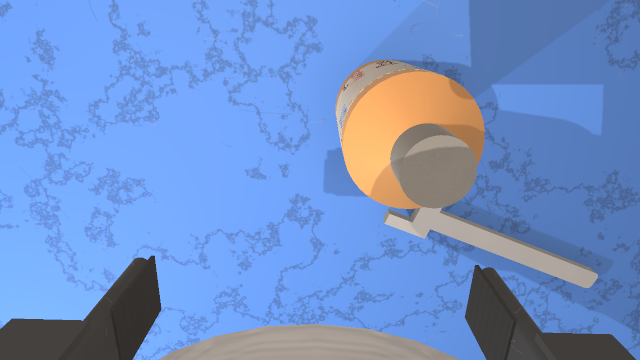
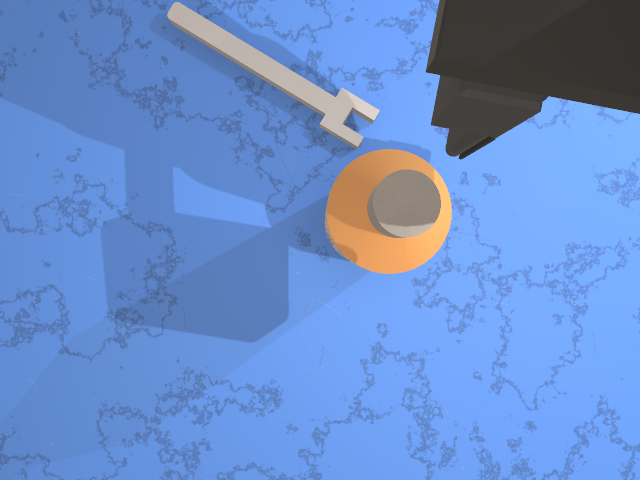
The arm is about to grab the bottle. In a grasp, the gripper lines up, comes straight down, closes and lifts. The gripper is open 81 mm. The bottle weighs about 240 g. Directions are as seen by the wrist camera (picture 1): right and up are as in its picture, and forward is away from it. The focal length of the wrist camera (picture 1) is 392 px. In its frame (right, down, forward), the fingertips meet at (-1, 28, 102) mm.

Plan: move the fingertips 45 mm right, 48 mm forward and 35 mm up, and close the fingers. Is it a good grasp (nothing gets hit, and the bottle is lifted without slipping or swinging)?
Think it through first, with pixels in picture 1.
Open fingertips: (327, 158) and (538, 164)
Their height above the table: 123 mm
Way in: clear.
The fingers overlap it by 9 mm from their tips.
Width at the pads: 27 mm
Once gripped, the pads press on it head-on.
Weight: about 240 g
Center of mass: (397, 126), 2 mm horizontally from the middle of where it's gripped
The pads can hold that.
Answer: Yes
